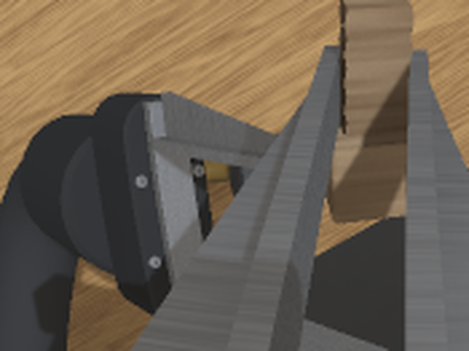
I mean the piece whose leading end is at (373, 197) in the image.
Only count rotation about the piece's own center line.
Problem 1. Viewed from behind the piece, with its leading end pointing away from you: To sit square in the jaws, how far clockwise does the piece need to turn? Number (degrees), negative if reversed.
15

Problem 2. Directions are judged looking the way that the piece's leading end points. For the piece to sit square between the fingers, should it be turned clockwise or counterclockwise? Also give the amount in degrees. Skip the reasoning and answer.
15 deg clockwise

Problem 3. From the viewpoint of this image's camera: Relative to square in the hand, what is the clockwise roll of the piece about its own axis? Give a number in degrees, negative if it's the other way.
-15

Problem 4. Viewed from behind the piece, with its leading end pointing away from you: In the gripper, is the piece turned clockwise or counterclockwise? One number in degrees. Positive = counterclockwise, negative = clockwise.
15

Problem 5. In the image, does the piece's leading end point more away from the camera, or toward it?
Away
